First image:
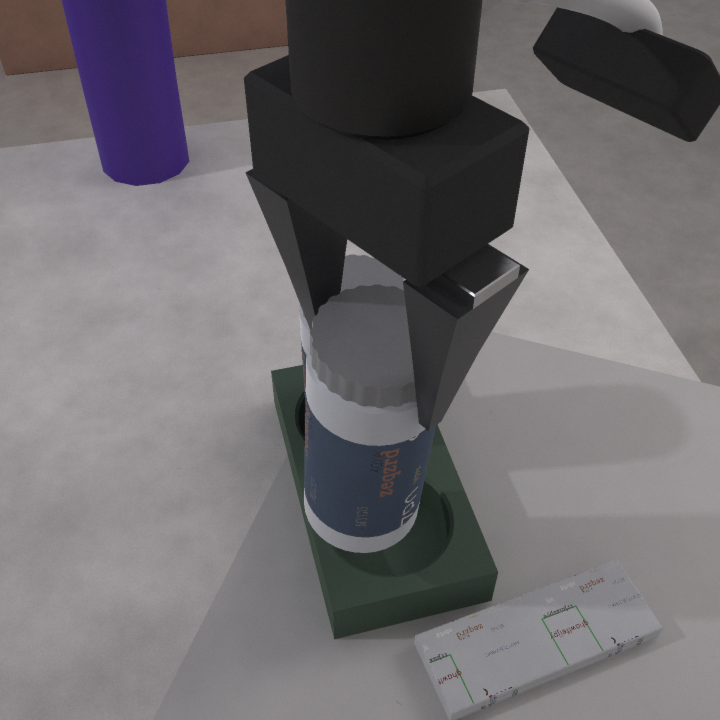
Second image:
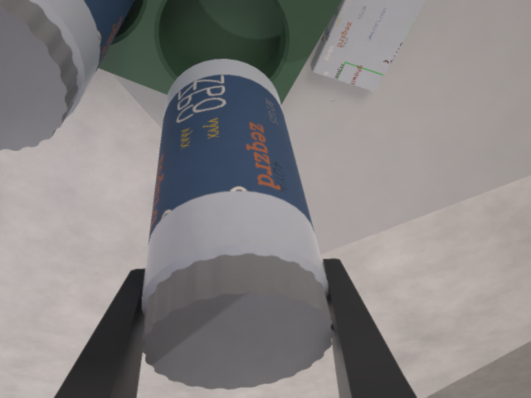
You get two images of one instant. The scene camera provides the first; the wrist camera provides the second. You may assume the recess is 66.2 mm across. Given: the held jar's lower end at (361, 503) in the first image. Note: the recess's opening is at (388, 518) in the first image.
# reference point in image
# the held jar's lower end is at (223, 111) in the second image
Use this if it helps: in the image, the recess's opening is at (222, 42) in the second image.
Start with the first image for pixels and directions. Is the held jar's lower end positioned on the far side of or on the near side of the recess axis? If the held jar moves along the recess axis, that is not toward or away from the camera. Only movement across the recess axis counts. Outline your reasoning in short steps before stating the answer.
The first image: leading end at (361, 503), recess at (388, 518)
The second image: leading end at (223, 111), recess at (222, 42)
Let g be the gap along the axis, d the offset away from the first image's camera, and s the offset to the right in the first image
s ≈ -14.5 mm
In the first image it looks 6.7 mm out along the axis: 0.54 g + 0.84 d + 0.02 s = 6.7
In the second image it looks 31.8 mm out along the axis: 0.4 g - 0.51 d - 0.76 s = 31.8
Solving: g = 34.4 mm, d = -13.8 mm
Answer: near side

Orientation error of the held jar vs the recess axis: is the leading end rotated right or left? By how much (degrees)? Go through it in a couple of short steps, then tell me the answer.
Leading end at (361, 503)
50 mm back along its center line: (367, 445)
If it were straight, that would be at (361, 441)
The difference has a component of 6.2 px right
At about 2.21 px/mm, that's 6.2 / 2.21 = 2.8 mm
Its tail end leans asin(2.8 / 50) = 3° that way, so its leading end points left
Answer: left, 3°

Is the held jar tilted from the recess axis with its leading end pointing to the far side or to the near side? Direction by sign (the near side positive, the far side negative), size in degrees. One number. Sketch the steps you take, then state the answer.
Leading end at (361, 503)
50 mm back along its center line: (367, 445)
If it were straight, that would be at (361, 441)
The difference has a component of 4.3 px to the near side
At about 1.76 px/mm, that's 4.3 / 1.76 = 2.4 mm
Its tail end leans asin(2.4 / 50) = 3° that way, so its leading end points to the far side
Answer: -3
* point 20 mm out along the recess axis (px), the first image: (389, 497)
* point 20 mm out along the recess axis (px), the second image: (221, 60)
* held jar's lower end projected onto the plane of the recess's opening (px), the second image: (225, 78)
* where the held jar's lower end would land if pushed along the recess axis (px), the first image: (360, 540)

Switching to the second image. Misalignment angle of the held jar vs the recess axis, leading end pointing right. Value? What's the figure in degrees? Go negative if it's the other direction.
-4

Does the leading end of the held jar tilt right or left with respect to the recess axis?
left

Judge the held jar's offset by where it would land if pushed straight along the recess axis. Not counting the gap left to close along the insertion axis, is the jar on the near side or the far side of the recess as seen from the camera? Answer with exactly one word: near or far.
far

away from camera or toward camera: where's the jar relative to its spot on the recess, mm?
away from camera, 19.8 mm

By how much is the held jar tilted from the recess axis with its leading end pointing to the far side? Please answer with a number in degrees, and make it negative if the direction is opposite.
1
